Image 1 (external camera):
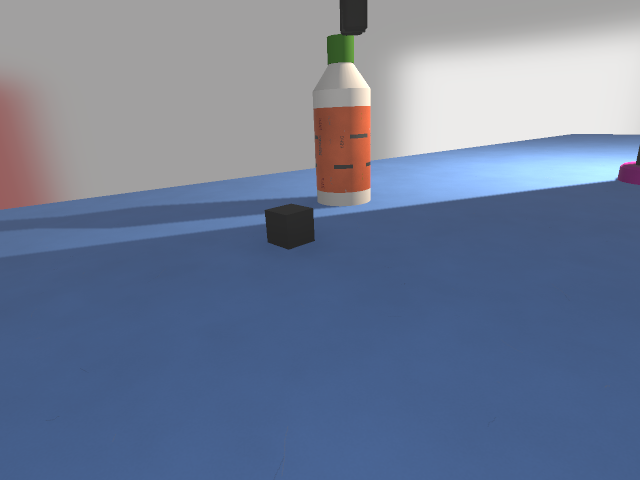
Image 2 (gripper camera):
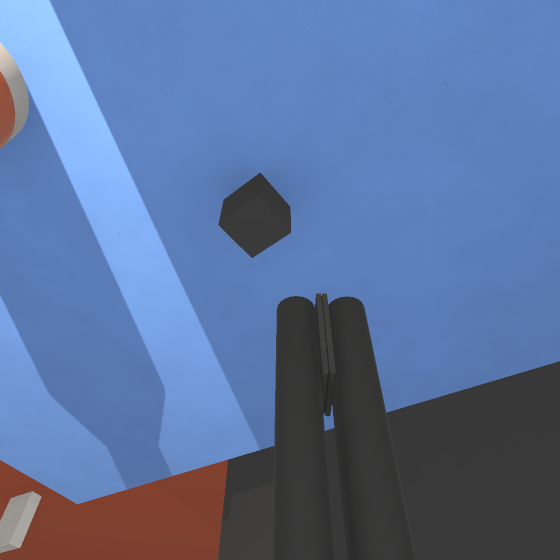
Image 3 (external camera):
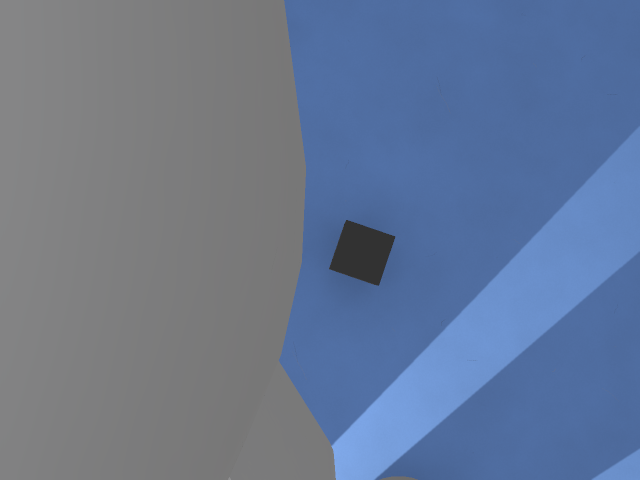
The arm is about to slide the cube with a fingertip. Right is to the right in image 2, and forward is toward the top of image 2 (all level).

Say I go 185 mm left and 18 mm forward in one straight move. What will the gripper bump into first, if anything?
The bottle
